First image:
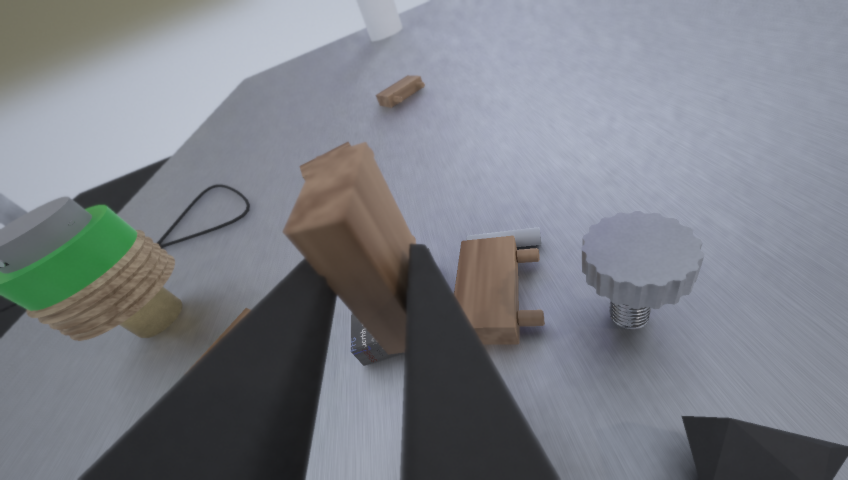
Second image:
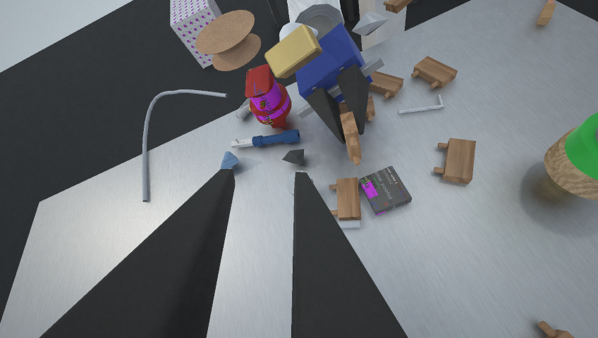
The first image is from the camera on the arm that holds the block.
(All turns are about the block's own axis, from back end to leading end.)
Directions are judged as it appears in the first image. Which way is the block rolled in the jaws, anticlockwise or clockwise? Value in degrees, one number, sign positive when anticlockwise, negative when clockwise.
22
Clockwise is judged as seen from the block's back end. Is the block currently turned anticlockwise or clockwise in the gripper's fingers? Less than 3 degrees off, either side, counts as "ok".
anticlockwise
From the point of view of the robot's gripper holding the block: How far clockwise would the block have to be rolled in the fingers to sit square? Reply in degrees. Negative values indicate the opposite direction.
22
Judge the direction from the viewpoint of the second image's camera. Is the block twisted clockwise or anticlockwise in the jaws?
clockwise
